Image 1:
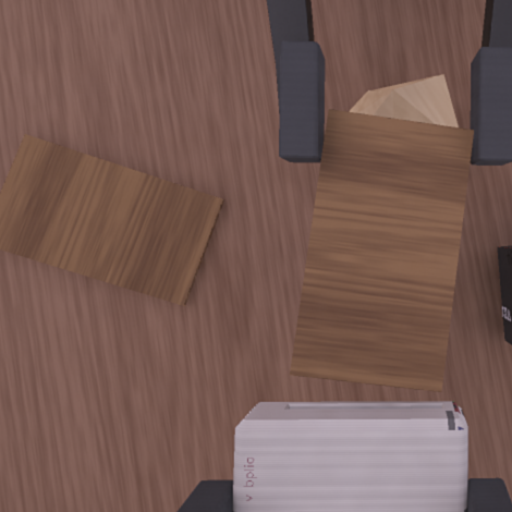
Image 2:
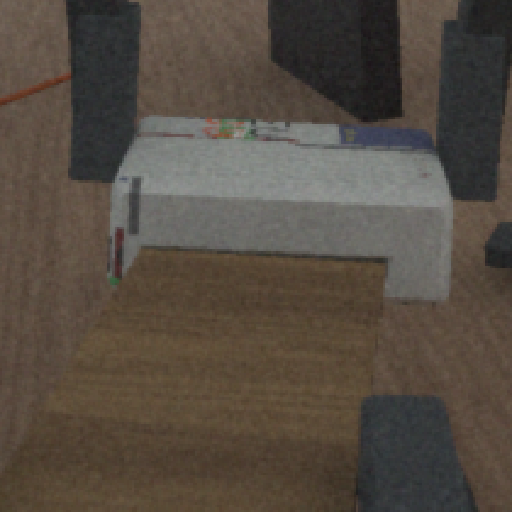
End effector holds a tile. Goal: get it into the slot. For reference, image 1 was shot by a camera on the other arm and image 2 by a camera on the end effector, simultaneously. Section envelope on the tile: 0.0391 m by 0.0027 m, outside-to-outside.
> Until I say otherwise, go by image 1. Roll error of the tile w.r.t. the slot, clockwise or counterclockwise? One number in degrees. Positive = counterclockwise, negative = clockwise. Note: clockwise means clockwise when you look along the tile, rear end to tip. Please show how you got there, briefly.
Across its tip, its midline runs from (290, 374) to (441, 391)
Matched to the slot, that would run from (290, 373) to (441, 391)
So it's rolled about 2° counterclockwise
=> 2

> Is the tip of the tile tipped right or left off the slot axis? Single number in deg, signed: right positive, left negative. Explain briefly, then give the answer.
Tip at (366, 382)
50 mm back along its center line: (392, 191)
If it were straight, that would be at (369, 189)
The difference has a component of 23.0 px right
At about 3.78 px/mm, that's 23.0 / 3.78 = 6.1 mm
Its rear end leans asin(6.1 / 50) = 7° that way, so its tip points left
=> -7

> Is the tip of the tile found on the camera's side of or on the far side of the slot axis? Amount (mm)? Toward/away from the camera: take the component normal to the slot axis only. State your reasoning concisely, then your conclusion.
Image 1: tip at (366, 382), slot at (365, 406)
Image 2: tip at (262, 263), slot at (264, 266)
Let g be the gap along the axis, d the offset away from image 1's camera, and s the offset to the right in image 1
s ≈ 0.1 mm
In image 1 it looks 5.7 mm out along the axis: 0.96 g + 0.27 d = 5.7
In image 2 it looks -0.4 mm out along the axis: 0.4 g + 0.92 d + 0.07 s = -0.4
Solving: g = 6.9 mm, d = -3.4 mm
=> camera's side, 3.4 mm

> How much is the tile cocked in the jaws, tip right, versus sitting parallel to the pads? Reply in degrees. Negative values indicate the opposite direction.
-7
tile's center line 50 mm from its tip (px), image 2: (197, 439)
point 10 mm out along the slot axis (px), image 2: (262, 293)
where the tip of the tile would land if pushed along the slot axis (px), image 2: (263, 246)
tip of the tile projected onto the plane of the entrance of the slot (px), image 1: (365, 409)

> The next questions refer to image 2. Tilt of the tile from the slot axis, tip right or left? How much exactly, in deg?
right, 7°

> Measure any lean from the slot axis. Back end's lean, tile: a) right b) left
b
